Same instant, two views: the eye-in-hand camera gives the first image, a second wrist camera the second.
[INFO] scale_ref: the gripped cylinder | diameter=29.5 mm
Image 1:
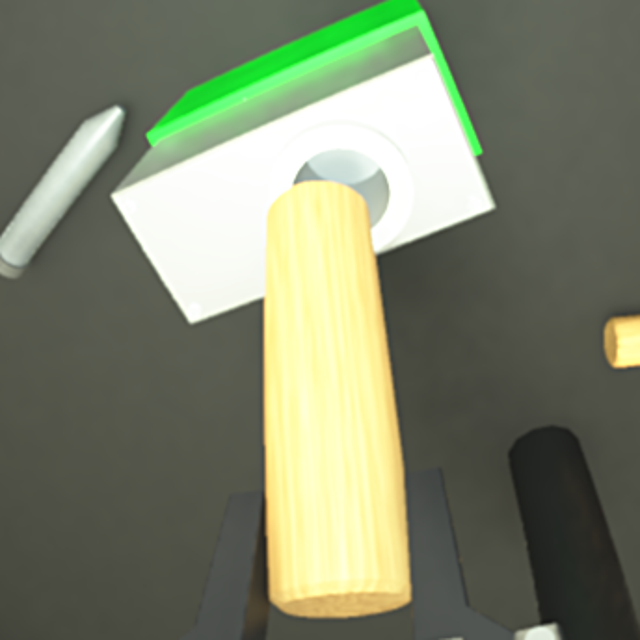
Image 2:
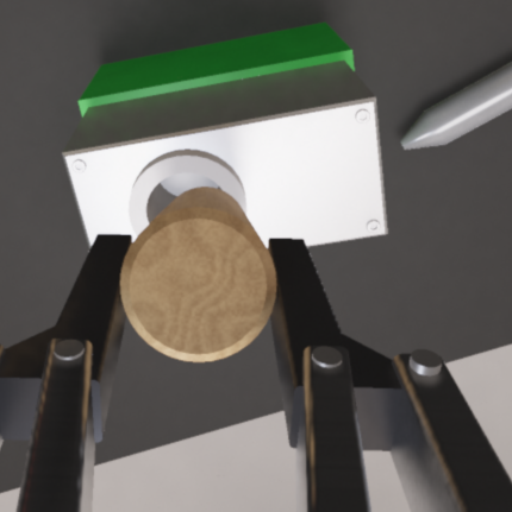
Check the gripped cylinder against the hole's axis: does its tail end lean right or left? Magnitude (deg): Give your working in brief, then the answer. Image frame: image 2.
Tip at (204, 228)
50 mm back along its center line: (202, 246)
If it were straight, that would be at (204, 309)
The difference has a component of 4.0 px left
At about 3.62 px/mm, that's 4.0 / 3.62 = 1.1 mm
Its tail end leans asin(1.1 / 50) = 1° that way, so its tip points right
Answer: Left, 1°
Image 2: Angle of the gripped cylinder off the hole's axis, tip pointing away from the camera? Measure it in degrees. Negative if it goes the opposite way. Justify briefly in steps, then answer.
If it were straight, the gripped cylinder would be seen about 27° from end-on
It's seen about 6° from end-on
Its tail end leans 27 - 6 = 21° toward the camera, so its tip points away from the camera
Answer: 21
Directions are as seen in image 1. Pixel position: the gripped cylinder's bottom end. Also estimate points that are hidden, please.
(317, 214)
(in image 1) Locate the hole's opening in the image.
(340, 194)
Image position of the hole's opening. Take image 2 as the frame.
(187, 211)
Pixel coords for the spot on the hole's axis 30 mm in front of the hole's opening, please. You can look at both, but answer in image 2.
(185, 251)
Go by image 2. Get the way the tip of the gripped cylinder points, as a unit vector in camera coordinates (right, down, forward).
[0.04, -0.04, 1.00]
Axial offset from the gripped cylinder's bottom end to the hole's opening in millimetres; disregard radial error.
12.5 mm
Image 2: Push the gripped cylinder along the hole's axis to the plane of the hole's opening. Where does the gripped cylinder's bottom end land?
(205, 212)
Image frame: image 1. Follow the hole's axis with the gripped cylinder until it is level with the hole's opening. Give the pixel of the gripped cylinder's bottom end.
(320, 197)
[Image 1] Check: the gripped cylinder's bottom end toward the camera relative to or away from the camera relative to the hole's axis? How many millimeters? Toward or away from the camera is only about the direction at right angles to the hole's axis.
Away, 1.6 mm
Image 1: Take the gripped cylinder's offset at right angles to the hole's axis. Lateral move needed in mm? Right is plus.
6.2 mm
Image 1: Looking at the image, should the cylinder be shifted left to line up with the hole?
No
